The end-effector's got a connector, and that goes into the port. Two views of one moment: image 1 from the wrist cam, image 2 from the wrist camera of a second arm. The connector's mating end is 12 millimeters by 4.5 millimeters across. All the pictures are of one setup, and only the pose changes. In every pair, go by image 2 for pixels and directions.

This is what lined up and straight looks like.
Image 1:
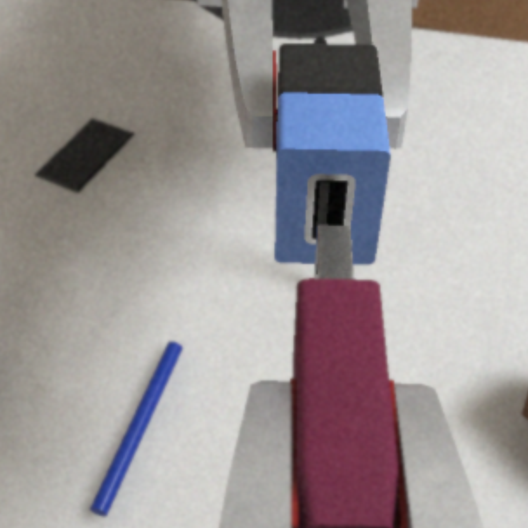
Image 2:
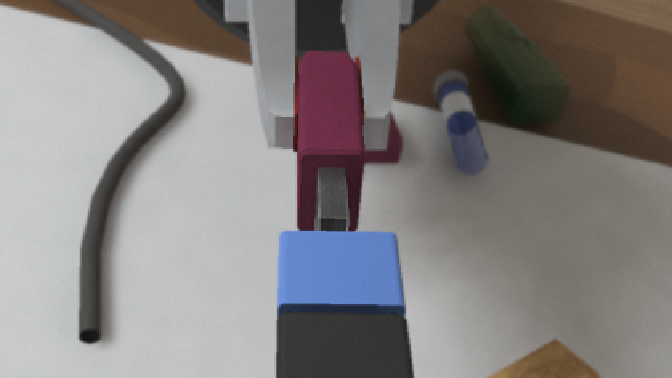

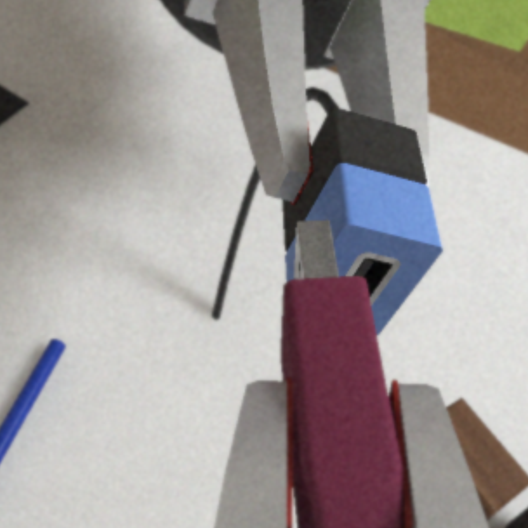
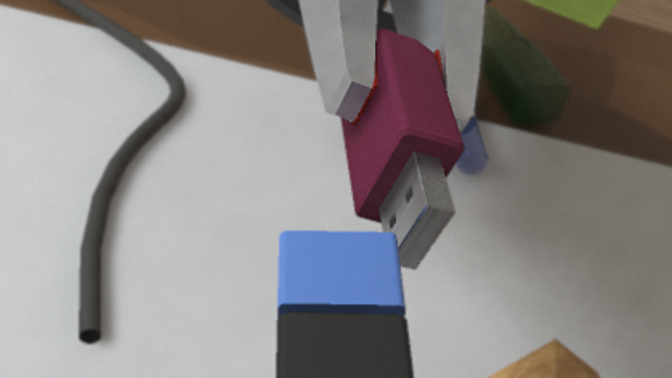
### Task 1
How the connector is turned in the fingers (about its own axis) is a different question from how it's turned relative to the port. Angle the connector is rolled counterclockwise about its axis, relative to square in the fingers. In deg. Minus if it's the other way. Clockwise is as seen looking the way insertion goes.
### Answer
0
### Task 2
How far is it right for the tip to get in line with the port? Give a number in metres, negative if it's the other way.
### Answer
-0.0130
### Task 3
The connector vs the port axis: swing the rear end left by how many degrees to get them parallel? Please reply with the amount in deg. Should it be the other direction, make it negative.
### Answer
-3
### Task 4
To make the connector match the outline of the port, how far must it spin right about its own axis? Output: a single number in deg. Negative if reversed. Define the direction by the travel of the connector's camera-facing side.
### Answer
-20

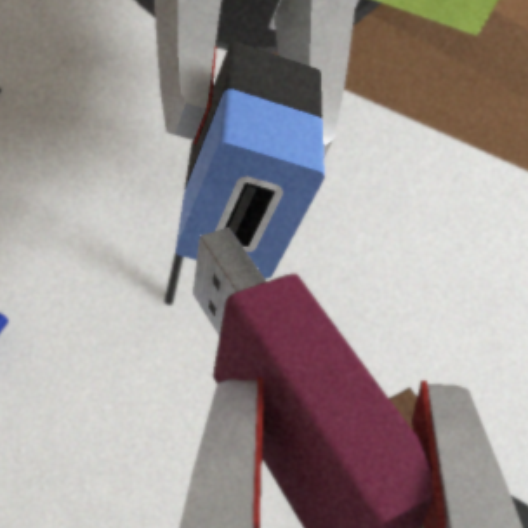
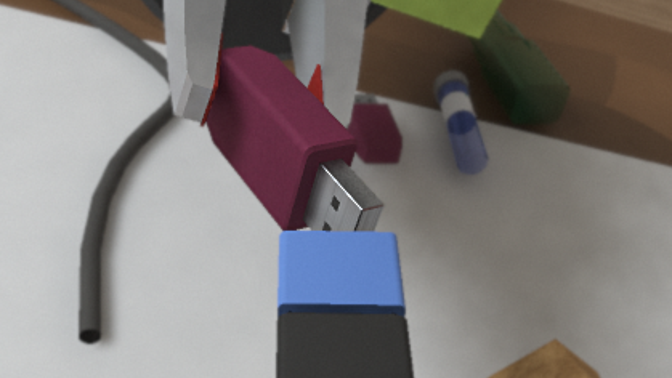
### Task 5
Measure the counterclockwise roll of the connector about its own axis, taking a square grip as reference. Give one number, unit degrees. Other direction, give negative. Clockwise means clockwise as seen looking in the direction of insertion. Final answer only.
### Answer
-9
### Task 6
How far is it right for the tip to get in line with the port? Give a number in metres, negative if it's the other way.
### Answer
-0.0048
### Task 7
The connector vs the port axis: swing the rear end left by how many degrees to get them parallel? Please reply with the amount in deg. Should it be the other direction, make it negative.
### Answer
-31
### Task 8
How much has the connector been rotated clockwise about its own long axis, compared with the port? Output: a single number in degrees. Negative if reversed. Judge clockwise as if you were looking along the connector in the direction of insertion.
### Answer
-12
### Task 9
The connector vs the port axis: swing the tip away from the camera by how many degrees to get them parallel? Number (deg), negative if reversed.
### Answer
-9

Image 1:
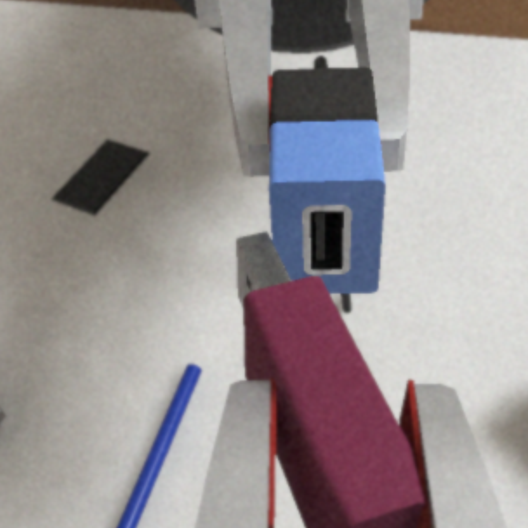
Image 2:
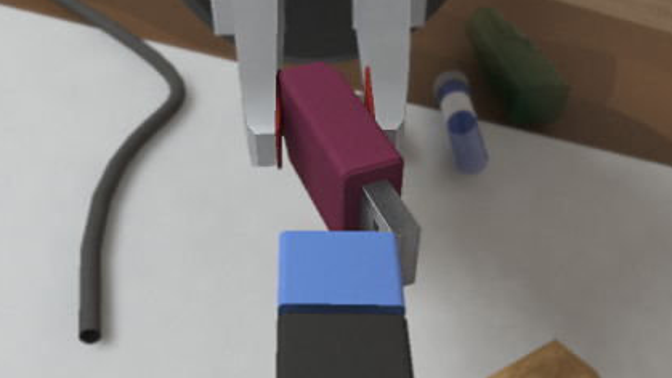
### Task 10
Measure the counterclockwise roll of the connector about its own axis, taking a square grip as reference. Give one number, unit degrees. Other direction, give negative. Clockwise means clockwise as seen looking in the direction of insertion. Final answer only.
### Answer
0
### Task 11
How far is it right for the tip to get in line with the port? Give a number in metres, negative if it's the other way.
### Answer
-0.0107
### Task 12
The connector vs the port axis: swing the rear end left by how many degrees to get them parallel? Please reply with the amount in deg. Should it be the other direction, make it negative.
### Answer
-20
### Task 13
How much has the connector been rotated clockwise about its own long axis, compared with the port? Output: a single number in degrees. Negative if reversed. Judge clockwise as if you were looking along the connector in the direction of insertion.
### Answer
3
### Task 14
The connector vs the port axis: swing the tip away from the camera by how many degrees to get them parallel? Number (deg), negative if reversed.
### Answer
-3

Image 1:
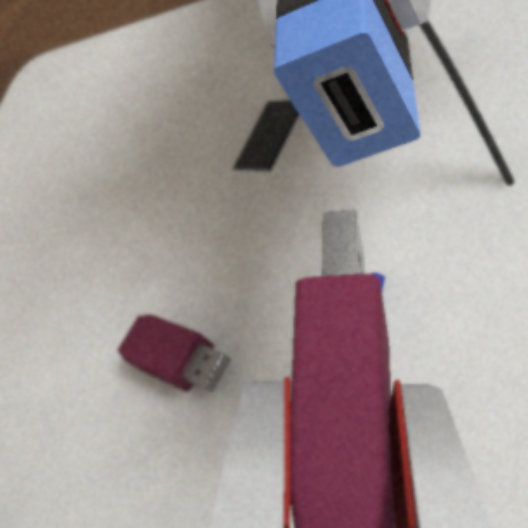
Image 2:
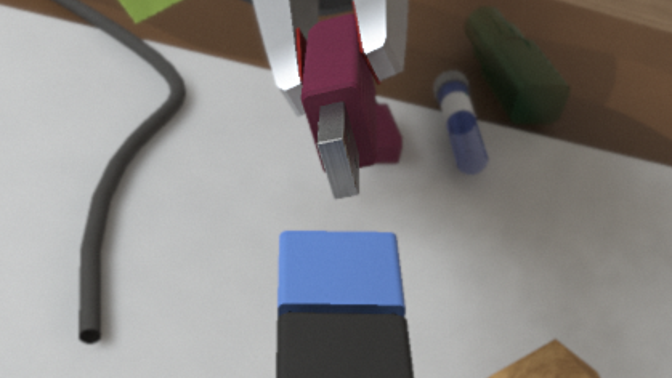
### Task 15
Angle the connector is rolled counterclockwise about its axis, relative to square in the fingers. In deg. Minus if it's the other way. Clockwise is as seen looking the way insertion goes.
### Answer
11
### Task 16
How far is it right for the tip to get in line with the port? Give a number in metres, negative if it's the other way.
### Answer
-0.0017
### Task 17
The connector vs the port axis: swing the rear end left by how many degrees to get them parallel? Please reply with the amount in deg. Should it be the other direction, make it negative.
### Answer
3
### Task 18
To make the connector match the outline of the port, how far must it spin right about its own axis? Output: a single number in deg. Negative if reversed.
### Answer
17
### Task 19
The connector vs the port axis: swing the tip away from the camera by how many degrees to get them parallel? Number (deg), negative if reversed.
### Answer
4
